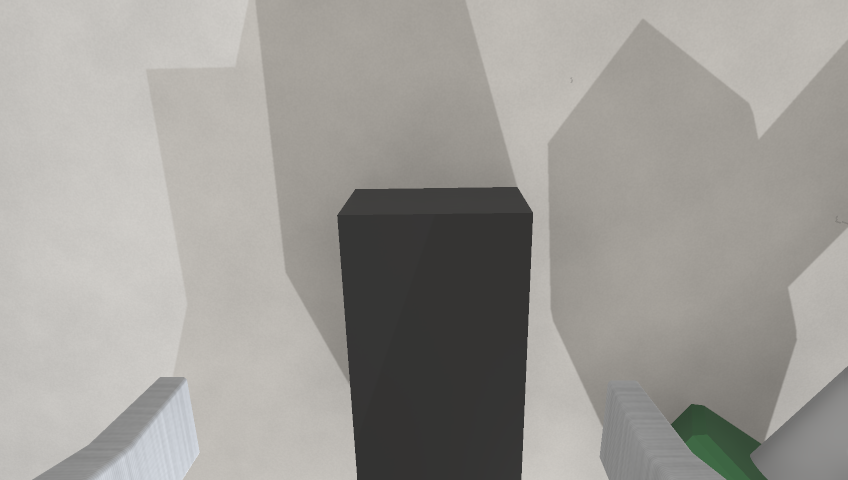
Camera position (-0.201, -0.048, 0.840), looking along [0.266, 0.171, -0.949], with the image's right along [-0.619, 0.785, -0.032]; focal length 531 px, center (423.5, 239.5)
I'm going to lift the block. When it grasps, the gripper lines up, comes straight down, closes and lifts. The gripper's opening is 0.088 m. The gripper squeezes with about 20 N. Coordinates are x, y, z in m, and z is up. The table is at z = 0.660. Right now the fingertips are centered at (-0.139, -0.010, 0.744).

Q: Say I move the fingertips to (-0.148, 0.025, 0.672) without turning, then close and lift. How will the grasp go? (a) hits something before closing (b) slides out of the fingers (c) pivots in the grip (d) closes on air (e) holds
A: a
